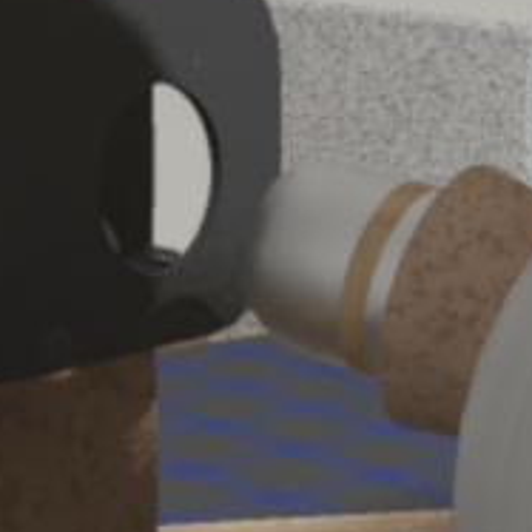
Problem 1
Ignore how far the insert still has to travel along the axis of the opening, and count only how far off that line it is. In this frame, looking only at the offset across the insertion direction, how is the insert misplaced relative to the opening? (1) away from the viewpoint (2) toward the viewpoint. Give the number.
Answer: 2
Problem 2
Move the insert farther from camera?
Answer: Yes
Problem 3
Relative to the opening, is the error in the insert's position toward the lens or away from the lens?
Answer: Toward the lens
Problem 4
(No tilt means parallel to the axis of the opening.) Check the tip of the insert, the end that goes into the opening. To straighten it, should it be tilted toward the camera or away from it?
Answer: Away from it
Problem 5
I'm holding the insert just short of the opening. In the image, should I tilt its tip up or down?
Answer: Down
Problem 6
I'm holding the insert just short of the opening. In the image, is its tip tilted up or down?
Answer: Up
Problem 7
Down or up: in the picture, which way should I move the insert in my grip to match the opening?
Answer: up
